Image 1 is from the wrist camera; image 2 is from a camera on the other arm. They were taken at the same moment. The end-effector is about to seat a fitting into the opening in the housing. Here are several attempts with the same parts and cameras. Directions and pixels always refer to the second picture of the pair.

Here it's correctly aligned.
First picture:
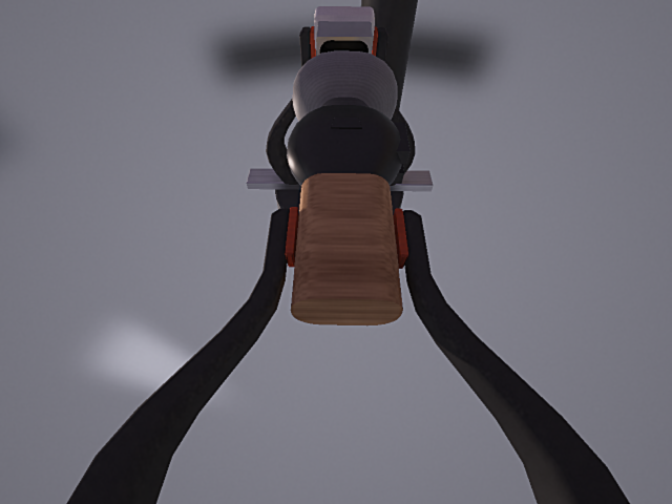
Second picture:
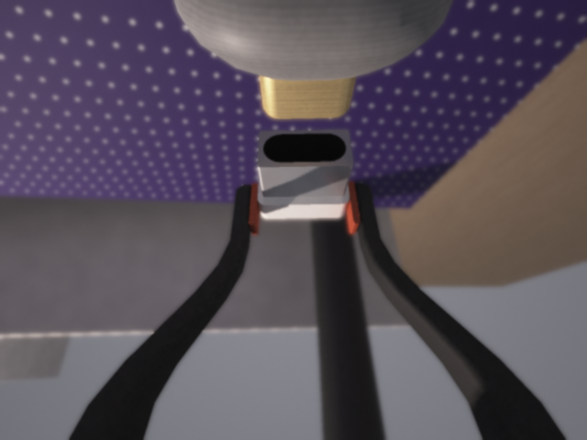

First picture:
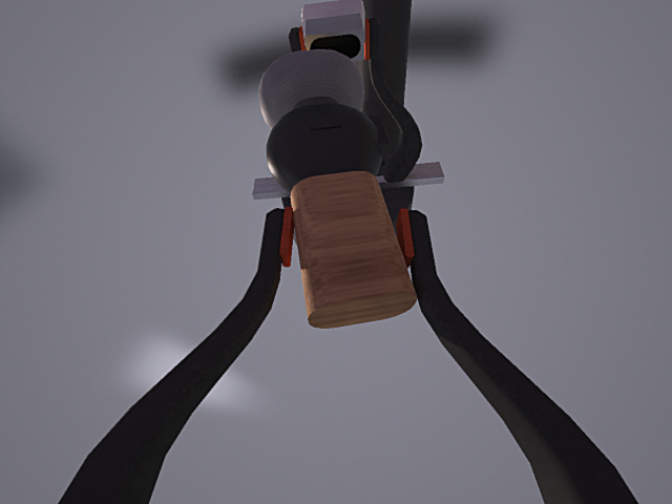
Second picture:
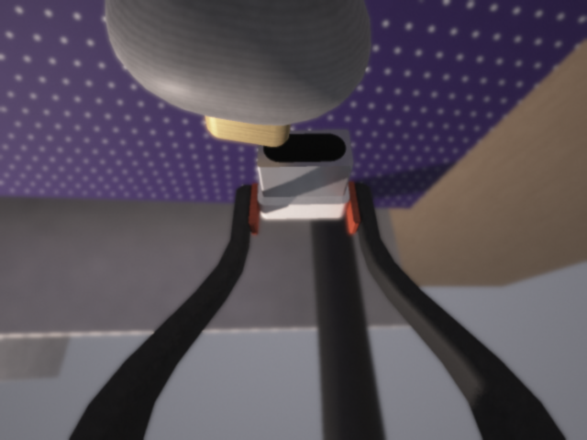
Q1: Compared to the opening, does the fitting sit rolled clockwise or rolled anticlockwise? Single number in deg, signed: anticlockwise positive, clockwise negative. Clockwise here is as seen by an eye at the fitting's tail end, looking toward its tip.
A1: -6

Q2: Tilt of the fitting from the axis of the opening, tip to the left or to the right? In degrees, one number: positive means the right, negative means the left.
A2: -8

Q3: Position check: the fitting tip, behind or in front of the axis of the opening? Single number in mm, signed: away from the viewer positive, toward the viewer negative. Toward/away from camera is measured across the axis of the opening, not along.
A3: -0.9

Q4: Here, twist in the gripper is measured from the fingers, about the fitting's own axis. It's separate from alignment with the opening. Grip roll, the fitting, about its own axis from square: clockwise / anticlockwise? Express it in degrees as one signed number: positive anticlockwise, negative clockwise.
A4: 0

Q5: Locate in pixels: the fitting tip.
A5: x=248, y=131

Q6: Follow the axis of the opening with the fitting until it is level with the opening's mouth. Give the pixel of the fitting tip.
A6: x=253, y=154

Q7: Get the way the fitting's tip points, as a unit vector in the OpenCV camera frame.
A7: [-0.12, 0.43, 0.89]

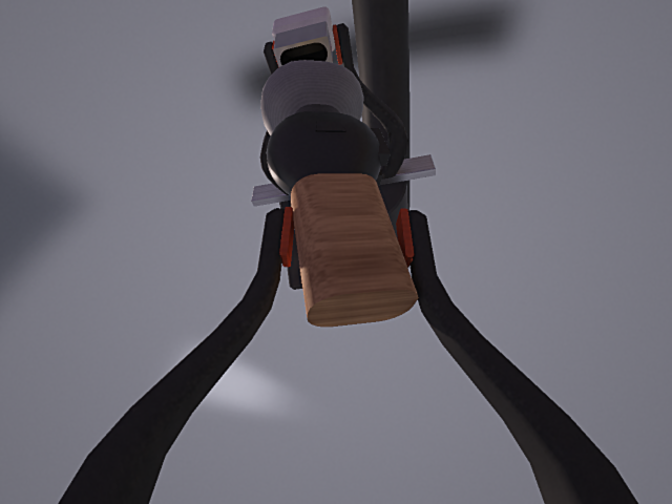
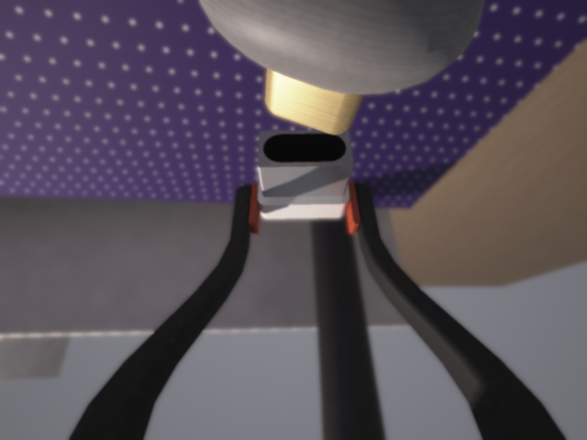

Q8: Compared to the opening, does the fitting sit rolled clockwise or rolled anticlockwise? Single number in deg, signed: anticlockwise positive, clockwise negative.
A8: -20

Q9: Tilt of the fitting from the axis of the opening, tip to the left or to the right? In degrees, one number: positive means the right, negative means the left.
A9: -8

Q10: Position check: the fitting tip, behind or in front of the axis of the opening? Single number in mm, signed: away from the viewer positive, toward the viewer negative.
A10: -2.4

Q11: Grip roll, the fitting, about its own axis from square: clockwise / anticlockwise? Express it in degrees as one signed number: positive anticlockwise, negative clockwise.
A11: -8

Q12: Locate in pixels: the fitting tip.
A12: x=307, y=114

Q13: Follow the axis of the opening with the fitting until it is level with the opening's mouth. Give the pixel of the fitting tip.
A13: x=305, y=155

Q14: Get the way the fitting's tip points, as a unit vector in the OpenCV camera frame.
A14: [-0.12, 0.47, 0.87]

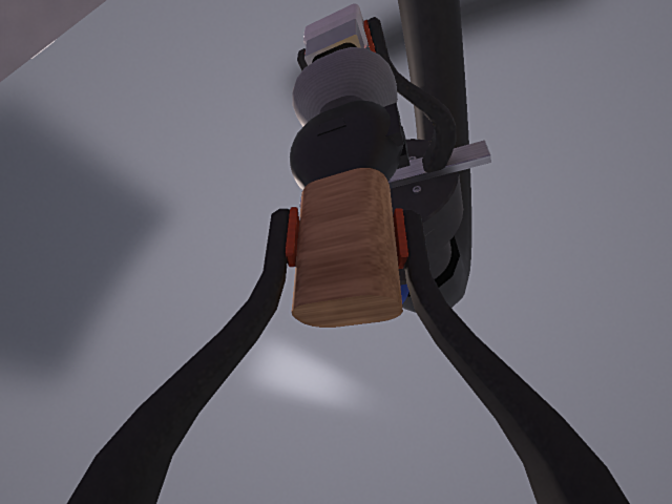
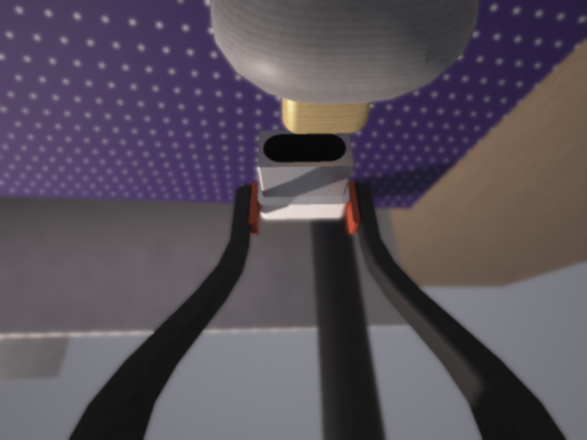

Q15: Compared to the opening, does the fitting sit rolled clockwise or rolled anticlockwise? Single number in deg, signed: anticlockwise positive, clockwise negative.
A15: 0

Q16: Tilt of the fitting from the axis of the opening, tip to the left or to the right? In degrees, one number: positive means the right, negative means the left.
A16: 0

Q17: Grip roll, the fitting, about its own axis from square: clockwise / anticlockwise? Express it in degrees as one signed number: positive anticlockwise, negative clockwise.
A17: 23

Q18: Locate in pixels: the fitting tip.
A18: x=324, y=122

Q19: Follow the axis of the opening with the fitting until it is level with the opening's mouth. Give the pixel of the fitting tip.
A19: x=320, y=148

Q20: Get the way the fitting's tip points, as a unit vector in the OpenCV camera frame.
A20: [0.01, 0.46, 0.89]
